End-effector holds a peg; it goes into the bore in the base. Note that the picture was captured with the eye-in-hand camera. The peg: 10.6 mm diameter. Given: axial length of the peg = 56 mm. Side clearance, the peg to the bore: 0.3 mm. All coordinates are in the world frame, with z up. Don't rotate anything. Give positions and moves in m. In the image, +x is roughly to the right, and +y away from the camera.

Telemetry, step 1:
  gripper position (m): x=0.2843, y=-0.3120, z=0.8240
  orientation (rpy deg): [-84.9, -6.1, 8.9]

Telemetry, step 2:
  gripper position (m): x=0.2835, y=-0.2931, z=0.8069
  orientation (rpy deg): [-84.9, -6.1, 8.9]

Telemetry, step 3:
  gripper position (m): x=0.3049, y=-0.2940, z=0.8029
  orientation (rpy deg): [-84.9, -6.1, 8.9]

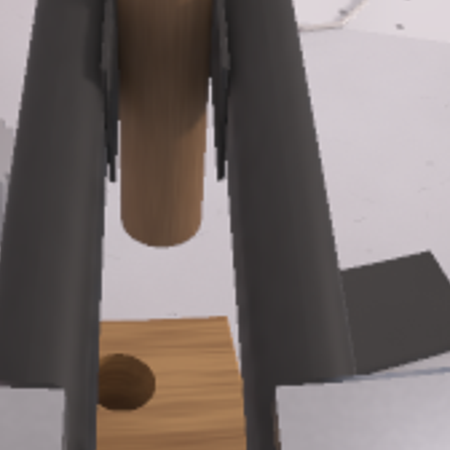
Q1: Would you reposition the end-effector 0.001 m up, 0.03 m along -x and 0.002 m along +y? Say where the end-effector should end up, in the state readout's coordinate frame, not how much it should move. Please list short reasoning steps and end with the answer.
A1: Now at x=0.3049, y=-0.2940, z=0.8029
Move by x=-0.0300, y=0.0020, z=0.0010
x: 0.3049 - 0.0300 = 0.2749
y: -0.2940 + 0.0020 = -0.2920
z: 0.8029 + 0.0010 = 0.8039
=> x=0.2749, y=-0.2920, z=0.8039
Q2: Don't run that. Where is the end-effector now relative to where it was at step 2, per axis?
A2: x=0.0214, y=-0.0009, z=-0.0040
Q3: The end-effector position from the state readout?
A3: x=0.3049, y=-0.2940, z=0.8029
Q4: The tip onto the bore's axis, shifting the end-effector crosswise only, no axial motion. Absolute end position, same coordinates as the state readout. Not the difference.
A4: x=0.3022, y=-0.2965, z=0.8029
